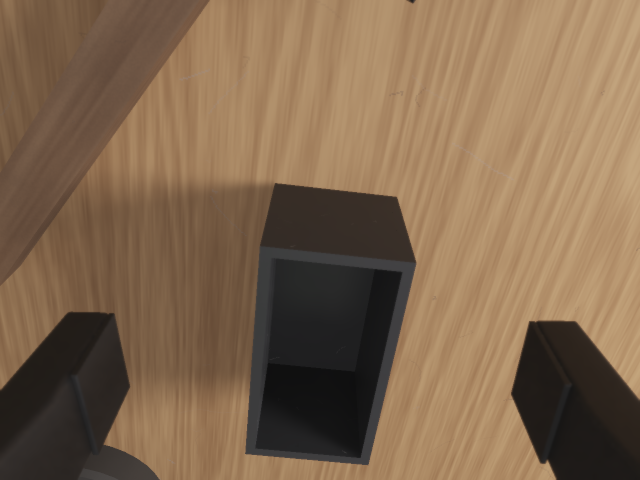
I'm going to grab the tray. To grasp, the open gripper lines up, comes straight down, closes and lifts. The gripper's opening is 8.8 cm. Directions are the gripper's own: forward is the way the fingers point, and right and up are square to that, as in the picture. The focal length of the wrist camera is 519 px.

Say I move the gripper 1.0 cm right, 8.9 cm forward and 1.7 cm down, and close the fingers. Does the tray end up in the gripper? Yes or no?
Yes

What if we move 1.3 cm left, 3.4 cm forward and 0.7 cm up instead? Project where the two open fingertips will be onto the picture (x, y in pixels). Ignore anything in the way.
[115, 246] and [436, 252]
